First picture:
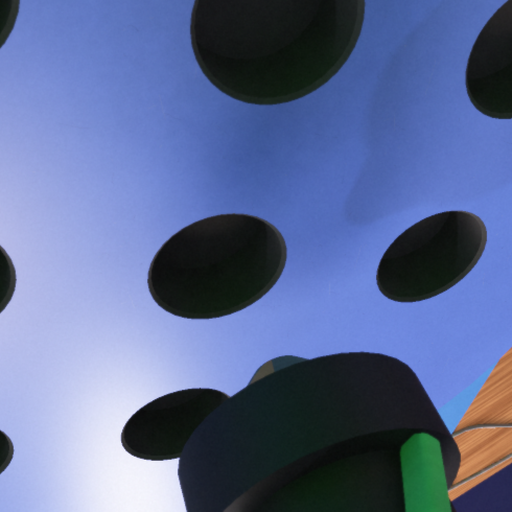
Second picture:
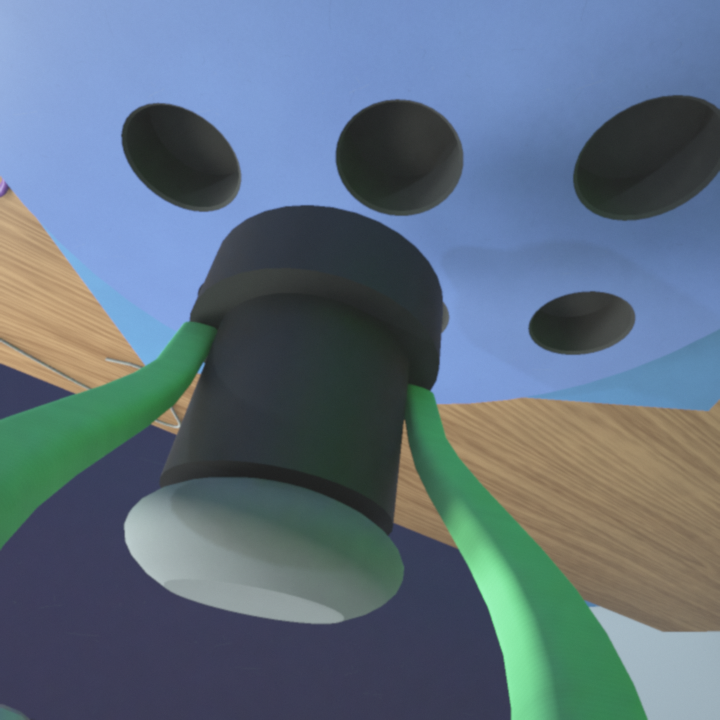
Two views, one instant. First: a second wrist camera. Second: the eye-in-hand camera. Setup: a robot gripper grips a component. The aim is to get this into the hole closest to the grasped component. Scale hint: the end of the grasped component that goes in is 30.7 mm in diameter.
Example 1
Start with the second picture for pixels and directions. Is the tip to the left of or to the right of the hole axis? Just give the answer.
left
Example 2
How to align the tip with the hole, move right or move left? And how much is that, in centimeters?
1.0 cm right
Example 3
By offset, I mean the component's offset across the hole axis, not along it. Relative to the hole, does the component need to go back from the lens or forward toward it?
Forward toward the lens, 14 mm.
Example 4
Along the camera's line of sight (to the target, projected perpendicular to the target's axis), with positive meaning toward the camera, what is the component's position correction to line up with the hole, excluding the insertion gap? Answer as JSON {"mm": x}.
{"mm": 14}
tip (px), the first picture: (278, 373)
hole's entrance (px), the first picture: (219, 269)
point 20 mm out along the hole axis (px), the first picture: (244, 333)
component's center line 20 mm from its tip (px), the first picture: (309, 449)
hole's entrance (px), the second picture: (398, 163)
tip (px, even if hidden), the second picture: (339, 250)
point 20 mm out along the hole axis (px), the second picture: (390, 213)
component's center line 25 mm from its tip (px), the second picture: (321, 325)
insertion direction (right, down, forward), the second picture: [0.14, -0.81, 0.57]
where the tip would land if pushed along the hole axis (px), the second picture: (352, 198)
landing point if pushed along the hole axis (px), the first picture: (251, 306)
